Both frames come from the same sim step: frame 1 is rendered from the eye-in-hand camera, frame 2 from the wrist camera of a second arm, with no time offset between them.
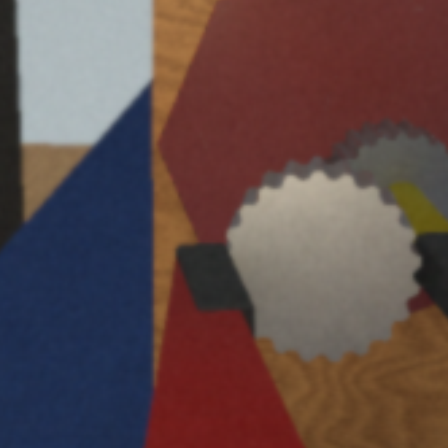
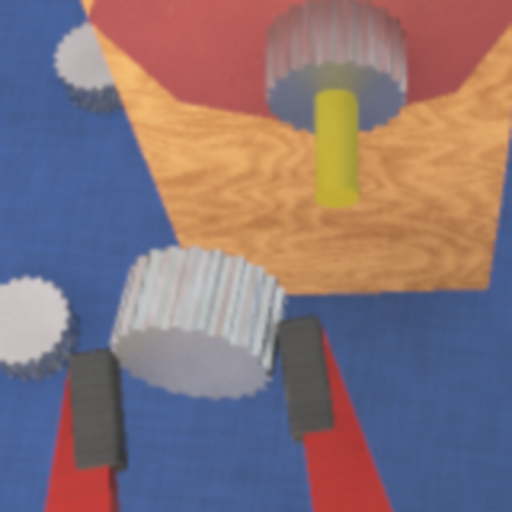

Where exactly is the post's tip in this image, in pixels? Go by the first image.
[429, 236]

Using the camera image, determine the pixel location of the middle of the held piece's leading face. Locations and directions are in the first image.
[318, 244]

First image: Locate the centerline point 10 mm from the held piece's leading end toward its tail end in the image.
[319, 260]

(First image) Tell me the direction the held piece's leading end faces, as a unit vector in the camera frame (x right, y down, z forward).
[0.19, -0.13, 0.97]

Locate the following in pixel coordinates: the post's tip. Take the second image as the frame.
[336, 197]

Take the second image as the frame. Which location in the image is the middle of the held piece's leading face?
[208, 287]

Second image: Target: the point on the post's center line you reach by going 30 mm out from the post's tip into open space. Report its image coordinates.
[338, 357]

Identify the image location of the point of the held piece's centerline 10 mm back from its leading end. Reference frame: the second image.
[196, 340]

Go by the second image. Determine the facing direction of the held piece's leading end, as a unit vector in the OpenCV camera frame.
[0.13, -0.83, 0.55]

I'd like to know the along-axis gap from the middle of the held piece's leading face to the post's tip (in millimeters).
18.7 mm

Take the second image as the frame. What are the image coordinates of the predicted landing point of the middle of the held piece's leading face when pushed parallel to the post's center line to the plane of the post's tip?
[213, 188]

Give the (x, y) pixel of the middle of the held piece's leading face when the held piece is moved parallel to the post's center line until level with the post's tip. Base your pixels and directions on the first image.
[301, 207]

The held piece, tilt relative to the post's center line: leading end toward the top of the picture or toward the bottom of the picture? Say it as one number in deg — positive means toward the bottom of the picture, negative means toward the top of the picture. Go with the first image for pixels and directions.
6

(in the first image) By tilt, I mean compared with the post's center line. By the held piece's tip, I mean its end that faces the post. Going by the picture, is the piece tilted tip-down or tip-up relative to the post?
tip-down

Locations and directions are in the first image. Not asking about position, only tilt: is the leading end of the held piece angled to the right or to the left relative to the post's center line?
Right

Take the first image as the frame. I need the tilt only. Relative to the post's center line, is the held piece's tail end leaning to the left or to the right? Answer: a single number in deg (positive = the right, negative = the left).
-8

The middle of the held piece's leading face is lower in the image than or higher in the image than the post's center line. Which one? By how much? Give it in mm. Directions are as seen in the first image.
Higher, 4.7 mm

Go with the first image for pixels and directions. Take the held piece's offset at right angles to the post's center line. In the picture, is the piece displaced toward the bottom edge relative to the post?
No
